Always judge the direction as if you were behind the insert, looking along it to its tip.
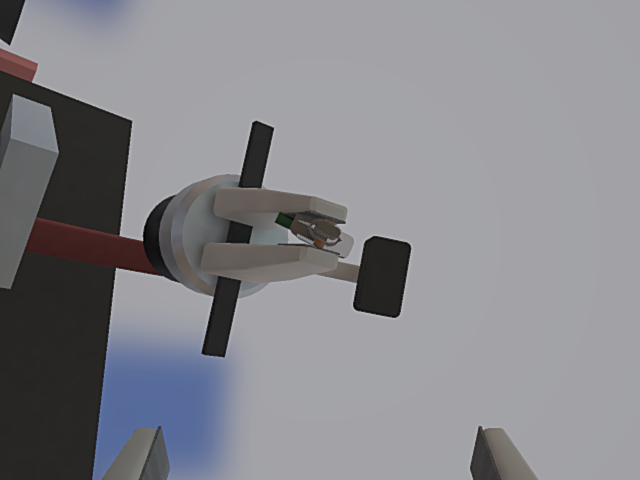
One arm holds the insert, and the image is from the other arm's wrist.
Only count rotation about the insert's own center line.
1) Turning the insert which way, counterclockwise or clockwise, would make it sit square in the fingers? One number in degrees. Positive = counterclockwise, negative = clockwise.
-14.9
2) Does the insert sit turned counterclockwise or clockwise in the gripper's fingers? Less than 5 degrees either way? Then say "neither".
Counterclockwise
